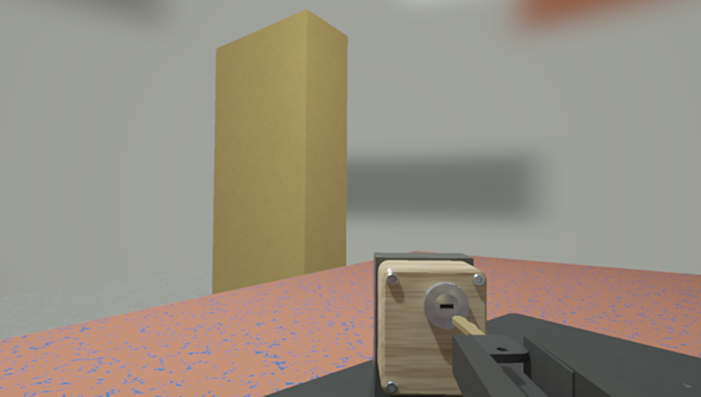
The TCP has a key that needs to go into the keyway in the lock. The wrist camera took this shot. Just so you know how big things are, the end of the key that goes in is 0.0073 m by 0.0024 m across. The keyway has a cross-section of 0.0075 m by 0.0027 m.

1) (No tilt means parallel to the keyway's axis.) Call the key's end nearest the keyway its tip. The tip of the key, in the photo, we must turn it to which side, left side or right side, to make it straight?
right
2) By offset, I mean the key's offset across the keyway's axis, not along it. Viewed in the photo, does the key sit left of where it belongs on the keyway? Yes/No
No
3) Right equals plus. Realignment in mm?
-2 mm
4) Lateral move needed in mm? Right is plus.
-2 mm
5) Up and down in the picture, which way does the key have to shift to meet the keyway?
Up
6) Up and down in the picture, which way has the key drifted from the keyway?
Down
